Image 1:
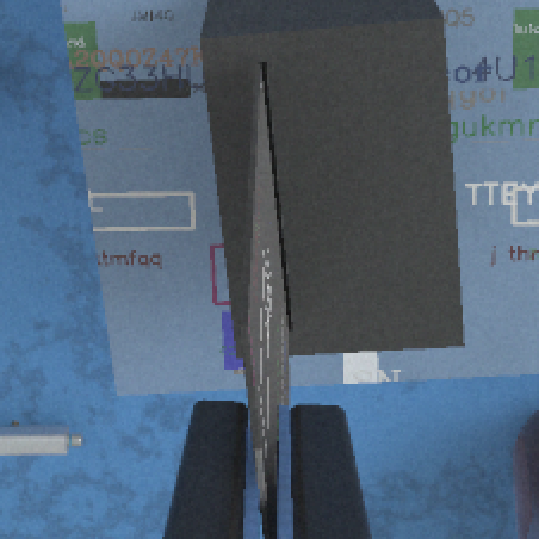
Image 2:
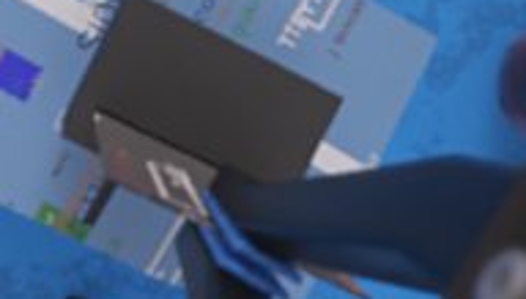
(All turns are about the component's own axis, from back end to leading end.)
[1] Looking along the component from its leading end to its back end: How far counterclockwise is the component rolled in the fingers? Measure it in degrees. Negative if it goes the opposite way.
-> -6

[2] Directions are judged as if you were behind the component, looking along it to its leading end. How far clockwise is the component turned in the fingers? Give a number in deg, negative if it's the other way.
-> -6

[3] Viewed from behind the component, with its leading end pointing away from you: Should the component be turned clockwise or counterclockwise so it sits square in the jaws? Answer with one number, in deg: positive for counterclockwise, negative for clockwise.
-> -6

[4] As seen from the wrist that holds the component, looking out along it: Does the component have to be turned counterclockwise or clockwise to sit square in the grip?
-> Clockwise
